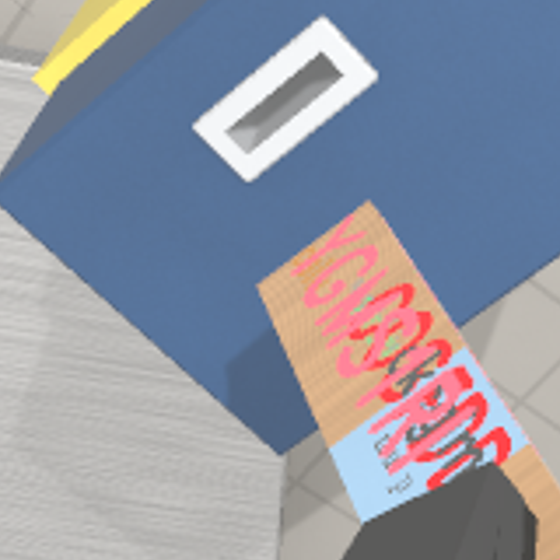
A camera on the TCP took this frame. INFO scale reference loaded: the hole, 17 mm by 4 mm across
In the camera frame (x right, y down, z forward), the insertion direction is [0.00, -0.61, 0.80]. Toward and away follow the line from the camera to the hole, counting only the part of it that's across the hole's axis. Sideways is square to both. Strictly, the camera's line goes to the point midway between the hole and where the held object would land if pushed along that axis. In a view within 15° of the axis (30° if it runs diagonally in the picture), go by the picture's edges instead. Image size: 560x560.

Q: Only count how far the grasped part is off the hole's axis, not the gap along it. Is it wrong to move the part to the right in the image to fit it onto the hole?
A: Yes
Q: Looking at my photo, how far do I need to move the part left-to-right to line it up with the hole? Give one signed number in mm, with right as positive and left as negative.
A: -9.5 mm
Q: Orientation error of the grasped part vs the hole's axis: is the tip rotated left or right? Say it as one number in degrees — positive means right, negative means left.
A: -15
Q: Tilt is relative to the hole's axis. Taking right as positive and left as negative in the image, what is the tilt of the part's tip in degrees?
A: -15°
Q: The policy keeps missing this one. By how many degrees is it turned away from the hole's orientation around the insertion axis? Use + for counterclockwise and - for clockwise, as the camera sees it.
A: -8°
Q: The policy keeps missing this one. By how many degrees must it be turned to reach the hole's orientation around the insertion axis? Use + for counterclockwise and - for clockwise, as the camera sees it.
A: 8°
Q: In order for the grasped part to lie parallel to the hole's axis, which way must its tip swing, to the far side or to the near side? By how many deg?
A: 14° to the near side
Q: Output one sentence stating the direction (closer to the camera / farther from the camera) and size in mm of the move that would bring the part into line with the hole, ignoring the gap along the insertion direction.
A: Move it 3.1 mm closer to the camera.
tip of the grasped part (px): (320, 251)
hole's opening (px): (283, 104)
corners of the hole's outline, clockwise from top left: (223, 132), (321, 51), (344, 75), (247, 155)
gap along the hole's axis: 25.6 mm
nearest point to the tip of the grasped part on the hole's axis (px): (246, 199)
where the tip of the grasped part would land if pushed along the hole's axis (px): (349, 153)
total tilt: 21°
